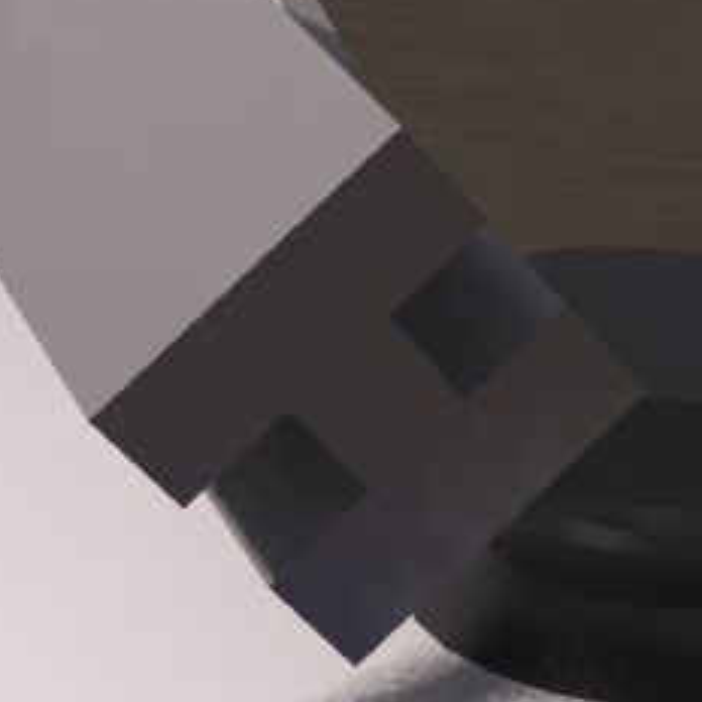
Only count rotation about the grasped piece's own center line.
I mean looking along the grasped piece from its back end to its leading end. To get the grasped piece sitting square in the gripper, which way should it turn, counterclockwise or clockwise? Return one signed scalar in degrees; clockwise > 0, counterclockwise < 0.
24.2
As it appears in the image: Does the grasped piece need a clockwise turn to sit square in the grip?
no
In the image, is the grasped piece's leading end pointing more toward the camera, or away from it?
toward
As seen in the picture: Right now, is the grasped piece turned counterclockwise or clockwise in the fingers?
clockwise
